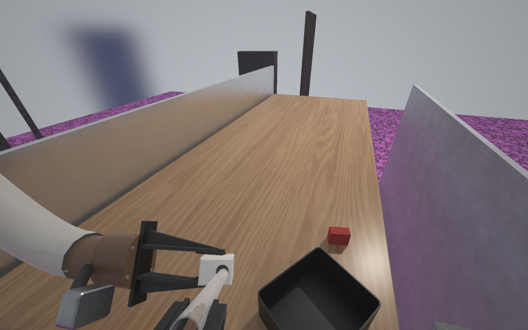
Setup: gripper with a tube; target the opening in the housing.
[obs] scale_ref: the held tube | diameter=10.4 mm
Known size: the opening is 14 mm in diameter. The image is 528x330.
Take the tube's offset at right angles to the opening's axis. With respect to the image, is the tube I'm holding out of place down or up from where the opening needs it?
down

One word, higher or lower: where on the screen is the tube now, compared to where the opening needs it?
lower

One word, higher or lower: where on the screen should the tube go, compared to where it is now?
higher

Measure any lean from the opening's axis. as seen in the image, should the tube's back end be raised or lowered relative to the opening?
it should be lowered.
